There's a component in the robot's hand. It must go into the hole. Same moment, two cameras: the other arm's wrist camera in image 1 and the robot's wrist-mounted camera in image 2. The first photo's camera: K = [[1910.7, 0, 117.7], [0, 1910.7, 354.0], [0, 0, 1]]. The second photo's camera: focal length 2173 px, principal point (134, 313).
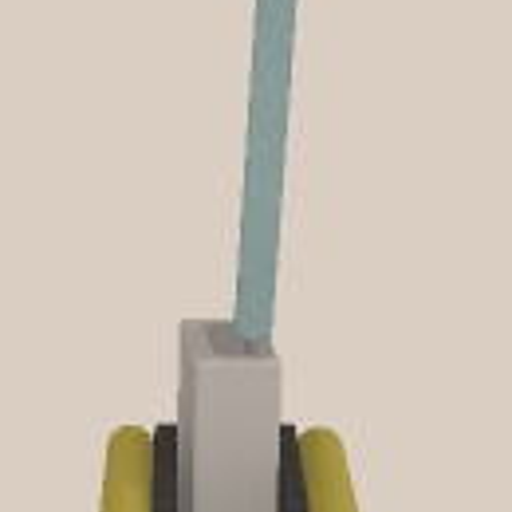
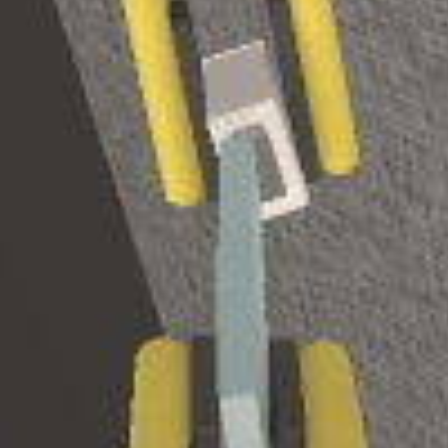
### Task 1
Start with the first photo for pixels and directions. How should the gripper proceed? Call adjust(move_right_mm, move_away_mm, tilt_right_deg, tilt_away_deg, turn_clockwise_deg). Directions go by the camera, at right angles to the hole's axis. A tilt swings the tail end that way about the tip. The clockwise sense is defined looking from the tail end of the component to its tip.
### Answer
adjust(-2.0, -0.3, -2, -3, -10)
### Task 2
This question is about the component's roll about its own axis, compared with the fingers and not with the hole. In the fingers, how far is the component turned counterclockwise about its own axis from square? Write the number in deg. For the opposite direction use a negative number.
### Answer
9
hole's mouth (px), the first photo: (229, 338)
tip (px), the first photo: (253, 329)
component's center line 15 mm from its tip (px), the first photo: (265, 158)
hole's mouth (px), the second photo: (258, 164)
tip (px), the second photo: (240, 172)
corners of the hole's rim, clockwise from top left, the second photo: (228, 132), (263, 120), (288, 195), (254, 206)
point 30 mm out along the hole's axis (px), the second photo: (274, 249)
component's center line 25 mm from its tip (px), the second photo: (241, 258)
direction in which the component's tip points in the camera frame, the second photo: [0.04, -0.38, 0.92]
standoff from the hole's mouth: 0.8 mm
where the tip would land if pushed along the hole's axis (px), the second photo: (240, 170)
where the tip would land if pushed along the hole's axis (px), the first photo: (252, 338)
